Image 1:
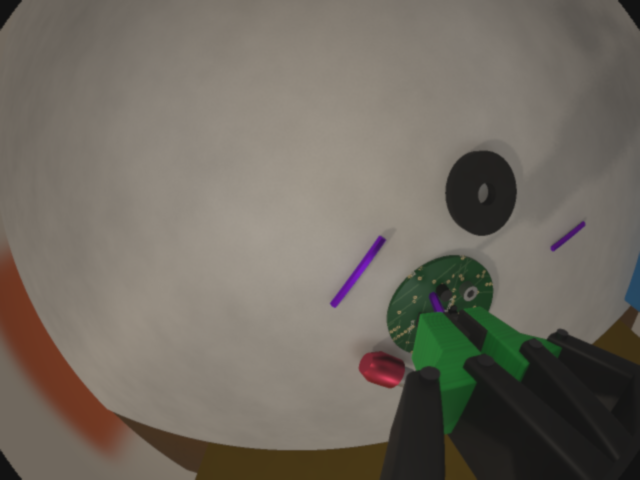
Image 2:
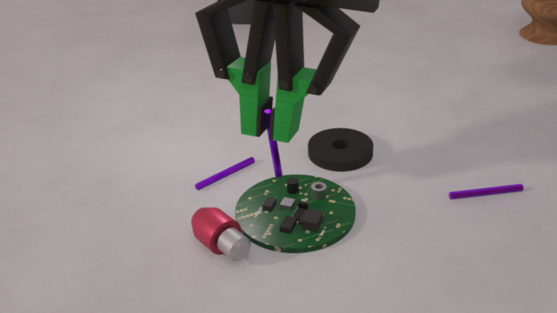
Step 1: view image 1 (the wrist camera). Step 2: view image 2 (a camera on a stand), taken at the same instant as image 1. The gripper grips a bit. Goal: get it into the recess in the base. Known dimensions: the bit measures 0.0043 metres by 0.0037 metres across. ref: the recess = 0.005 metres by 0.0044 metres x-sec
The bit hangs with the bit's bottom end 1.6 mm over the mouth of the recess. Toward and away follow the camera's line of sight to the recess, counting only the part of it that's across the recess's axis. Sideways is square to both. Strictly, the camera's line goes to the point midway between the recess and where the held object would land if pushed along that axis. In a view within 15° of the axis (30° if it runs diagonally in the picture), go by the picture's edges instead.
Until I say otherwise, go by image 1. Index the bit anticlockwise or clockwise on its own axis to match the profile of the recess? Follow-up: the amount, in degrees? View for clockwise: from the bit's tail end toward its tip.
Can't tell exactly from this view: probably between 32 degrees clockwise and 9 degrees anticlockwise. A closer look or another angle would help.
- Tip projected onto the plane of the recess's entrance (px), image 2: [279, 178]
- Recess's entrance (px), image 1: [470, 293]

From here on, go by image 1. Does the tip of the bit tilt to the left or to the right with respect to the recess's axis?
Right

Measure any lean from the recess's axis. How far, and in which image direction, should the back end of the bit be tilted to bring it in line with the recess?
6° to the right
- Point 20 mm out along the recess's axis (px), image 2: [318, 156]
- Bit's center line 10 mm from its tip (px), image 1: [437, 307]
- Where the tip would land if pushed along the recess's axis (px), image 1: [431, 293]
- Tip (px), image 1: [432, 295]
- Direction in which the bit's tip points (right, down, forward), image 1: [0.16, -0.35, 0.92]
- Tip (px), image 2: [279, 175]
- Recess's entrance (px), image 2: [318, 186]

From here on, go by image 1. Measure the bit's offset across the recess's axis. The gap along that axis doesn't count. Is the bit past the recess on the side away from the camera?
No

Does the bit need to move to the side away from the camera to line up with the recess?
Yes
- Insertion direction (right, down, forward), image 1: [0.05, -0.32, 0.95]
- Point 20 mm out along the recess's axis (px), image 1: [490, 316]
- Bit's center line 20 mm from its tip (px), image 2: [273, 146]
